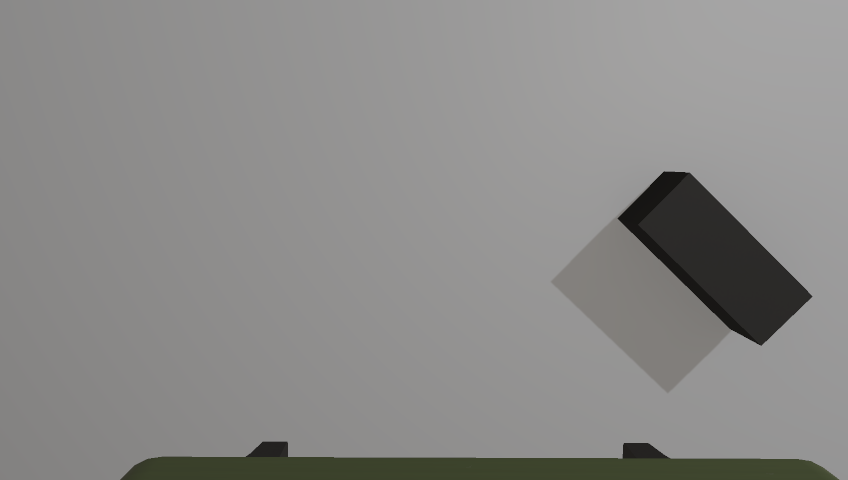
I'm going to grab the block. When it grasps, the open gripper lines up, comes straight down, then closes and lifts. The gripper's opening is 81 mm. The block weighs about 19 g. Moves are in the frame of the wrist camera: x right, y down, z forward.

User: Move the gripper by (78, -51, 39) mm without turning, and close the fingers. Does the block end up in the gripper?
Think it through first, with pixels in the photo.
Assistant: Open fingertips: (571, 241) and (834, 243)
Their height above the table: 10 mm
Way in: clear.
The fingers overlap it by 9 mm from their tips.
Width at the pads: 36 mm
Once gripped, the pads press on it about 15° from head-on.
Weight: about 19 g
Center of mass: (711, 255), 6 mm horizontally from the middle of where it's gripped
The pads can hold that.
Answer: Yes.
